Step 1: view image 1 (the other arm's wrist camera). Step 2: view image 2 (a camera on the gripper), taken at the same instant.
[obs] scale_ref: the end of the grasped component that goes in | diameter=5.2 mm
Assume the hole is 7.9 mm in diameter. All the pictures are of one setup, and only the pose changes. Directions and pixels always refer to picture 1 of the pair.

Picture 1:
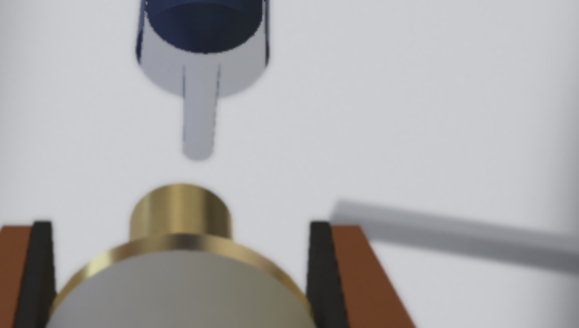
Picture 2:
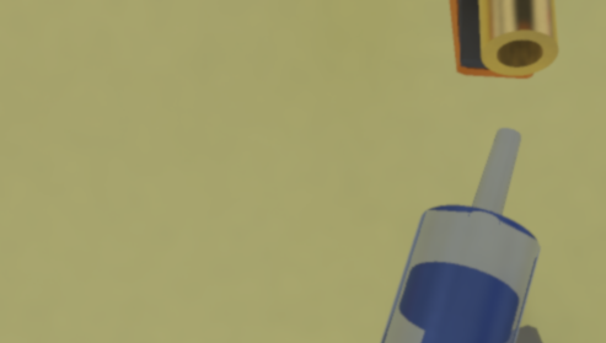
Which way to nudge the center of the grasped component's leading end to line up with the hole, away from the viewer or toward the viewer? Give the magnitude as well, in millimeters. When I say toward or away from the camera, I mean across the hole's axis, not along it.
2.0 mm away
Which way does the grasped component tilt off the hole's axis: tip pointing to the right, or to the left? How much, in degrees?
3 degrees left
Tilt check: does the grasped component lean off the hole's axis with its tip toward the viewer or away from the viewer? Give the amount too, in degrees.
17 degrees away
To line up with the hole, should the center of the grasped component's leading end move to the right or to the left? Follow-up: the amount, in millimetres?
2.3 mm left
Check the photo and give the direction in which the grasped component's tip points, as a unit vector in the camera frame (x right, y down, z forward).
[-0.05, 0.71, -0.70]
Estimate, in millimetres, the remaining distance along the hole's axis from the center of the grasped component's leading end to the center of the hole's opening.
14.4 mm

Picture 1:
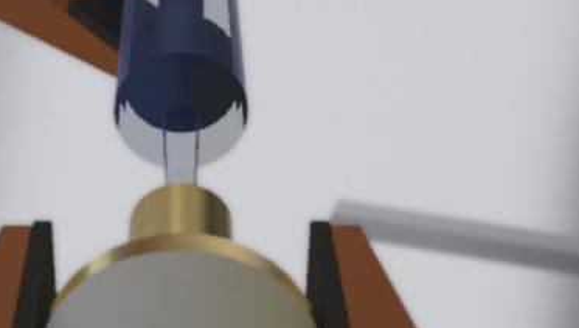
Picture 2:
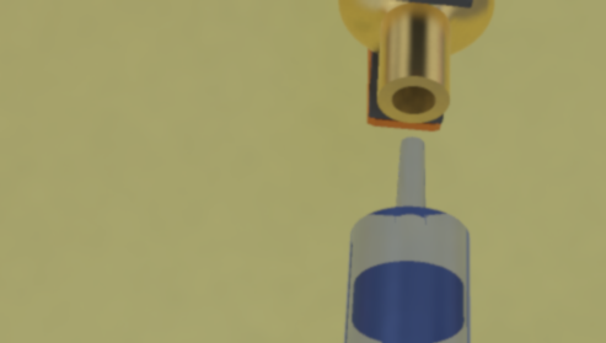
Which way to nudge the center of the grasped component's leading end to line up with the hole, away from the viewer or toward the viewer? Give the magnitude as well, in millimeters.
0.0 mm
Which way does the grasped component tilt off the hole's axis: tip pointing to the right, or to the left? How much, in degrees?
0 degrees
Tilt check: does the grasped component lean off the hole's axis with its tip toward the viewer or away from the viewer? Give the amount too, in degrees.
0 degrees
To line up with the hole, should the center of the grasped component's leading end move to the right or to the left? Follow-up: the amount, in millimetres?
0.0 mm
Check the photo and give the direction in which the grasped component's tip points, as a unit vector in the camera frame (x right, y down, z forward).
[0.00, 0.48, -0.88]
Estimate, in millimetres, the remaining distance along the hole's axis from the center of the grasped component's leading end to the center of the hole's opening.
9.5 mm

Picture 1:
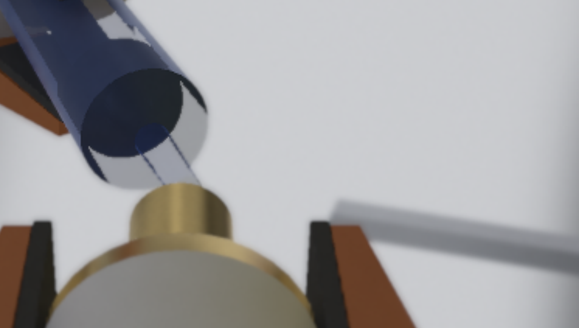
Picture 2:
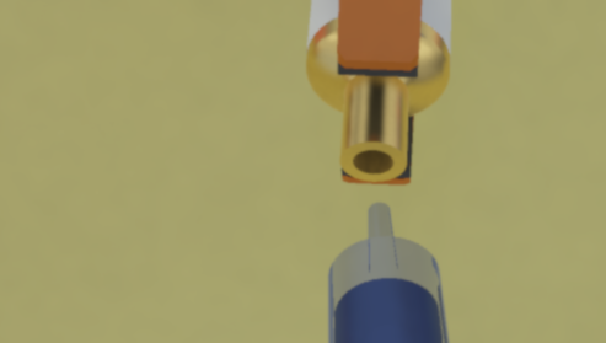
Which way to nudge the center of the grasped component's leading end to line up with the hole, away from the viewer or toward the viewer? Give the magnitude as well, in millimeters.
1.6 mm toward
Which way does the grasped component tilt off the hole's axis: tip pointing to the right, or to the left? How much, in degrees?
18 degrees right
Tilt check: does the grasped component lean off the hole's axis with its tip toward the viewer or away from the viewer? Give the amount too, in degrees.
5 degrees toward
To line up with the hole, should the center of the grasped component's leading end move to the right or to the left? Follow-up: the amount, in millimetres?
0.8 mm left
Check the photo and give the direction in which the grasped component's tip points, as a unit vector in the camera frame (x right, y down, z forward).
[0.31, 0.39, -0.87]
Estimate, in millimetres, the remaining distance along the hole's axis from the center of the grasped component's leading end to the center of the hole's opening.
10.5 mm

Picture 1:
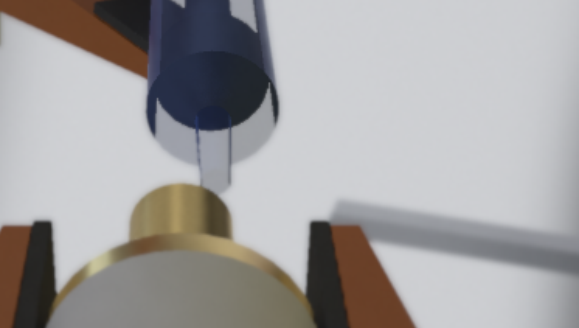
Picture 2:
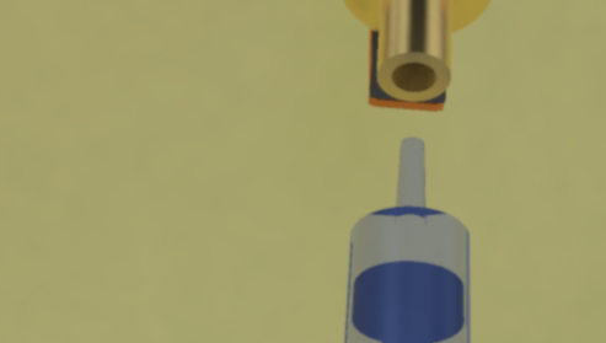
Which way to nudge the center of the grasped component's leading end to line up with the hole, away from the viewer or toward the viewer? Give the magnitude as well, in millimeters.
0.6 mm toward
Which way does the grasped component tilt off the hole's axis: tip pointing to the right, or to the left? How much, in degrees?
0 degrees
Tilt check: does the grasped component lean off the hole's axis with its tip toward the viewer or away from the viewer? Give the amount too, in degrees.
0 degrees
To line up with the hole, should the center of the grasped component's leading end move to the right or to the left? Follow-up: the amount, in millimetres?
4.5 mm left
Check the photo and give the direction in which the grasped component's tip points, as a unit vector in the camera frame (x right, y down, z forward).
[0.00, 0.48, -0.88]
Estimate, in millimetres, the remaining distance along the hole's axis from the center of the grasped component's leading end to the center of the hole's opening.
10.8 mm
